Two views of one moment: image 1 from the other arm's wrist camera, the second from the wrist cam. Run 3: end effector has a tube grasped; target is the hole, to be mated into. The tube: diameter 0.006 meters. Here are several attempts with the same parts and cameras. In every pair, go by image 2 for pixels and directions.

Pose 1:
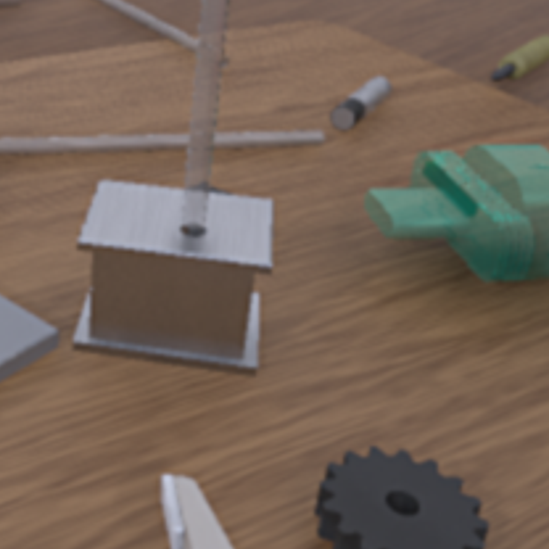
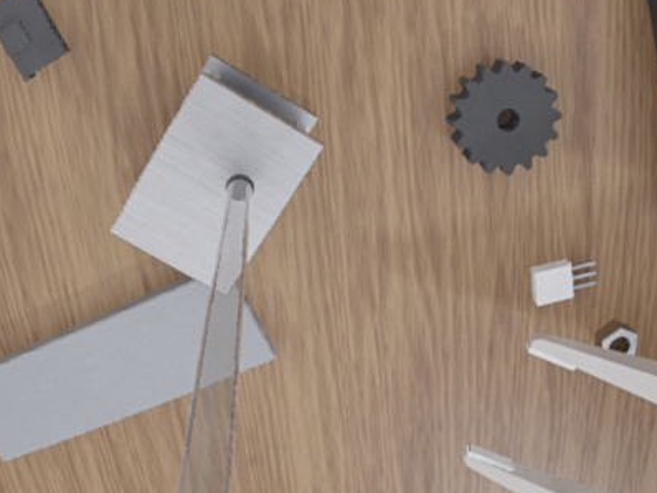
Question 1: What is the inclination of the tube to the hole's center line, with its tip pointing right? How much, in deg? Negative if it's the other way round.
0
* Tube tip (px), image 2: [239, 191]

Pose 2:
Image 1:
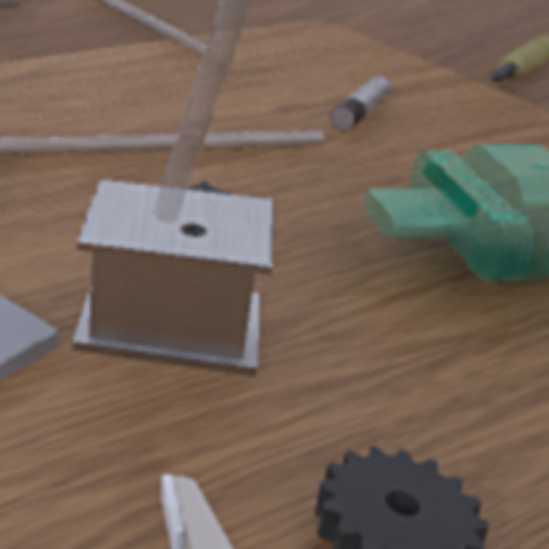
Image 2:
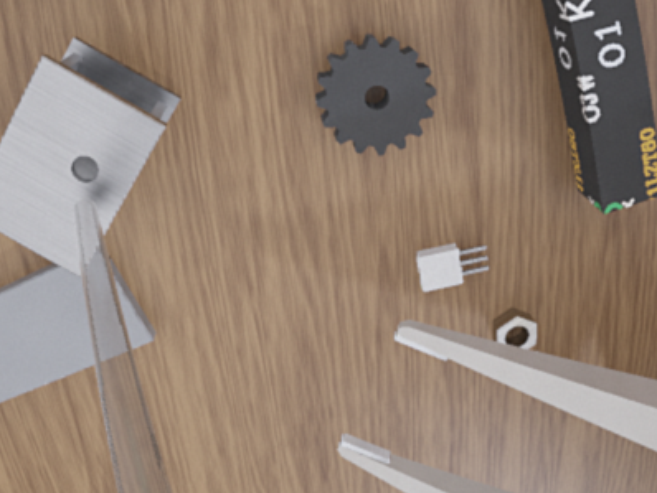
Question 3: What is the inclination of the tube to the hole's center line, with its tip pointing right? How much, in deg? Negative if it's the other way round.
-17
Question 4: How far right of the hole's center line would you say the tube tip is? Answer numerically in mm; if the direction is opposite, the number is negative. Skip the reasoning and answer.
1
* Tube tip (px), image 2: [85, 211]

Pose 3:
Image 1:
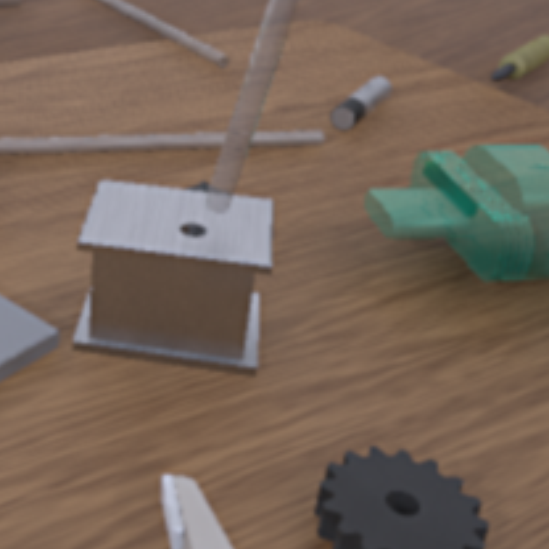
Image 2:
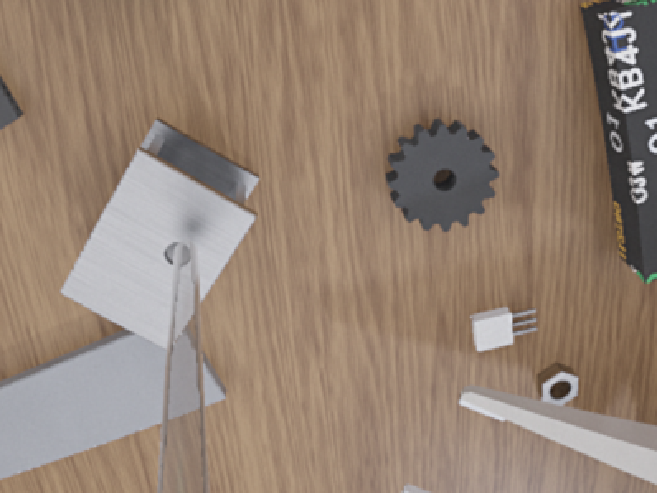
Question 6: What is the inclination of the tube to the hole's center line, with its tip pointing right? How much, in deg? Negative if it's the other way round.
-3
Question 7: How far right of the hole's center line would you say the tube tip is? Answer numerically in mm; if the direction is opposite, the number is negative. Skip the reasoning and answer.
2
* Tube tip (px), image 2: [186, 252]

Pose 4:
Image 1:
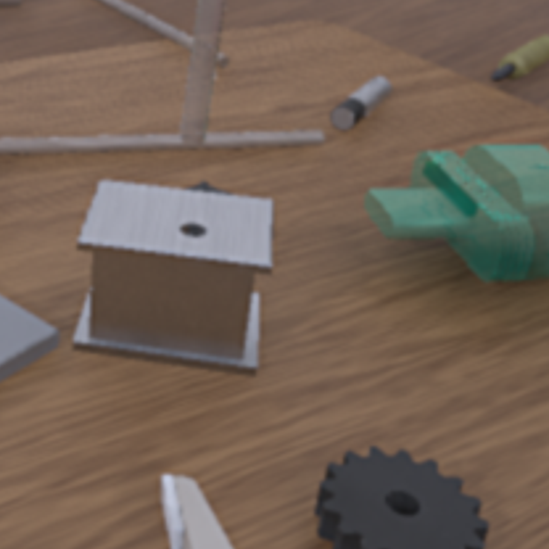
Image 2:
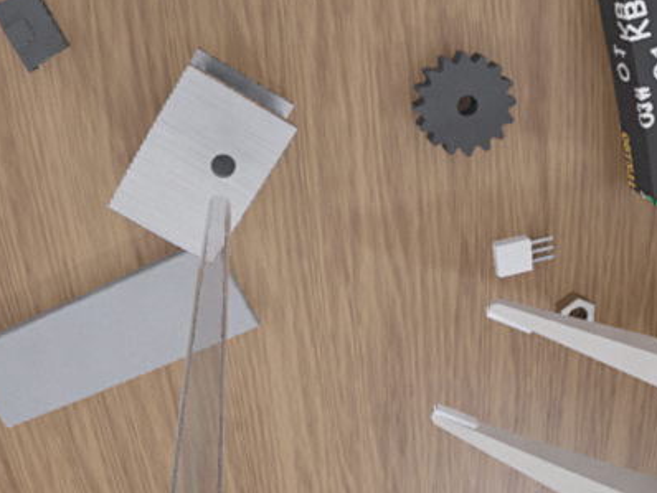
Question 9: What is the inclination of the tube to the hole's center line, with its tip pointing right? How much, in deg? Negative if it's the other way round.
-1
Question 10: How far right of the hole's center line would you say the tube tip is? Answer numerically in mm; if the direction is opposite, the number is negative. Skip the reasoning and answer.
1
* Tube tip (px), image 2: [219, 207]
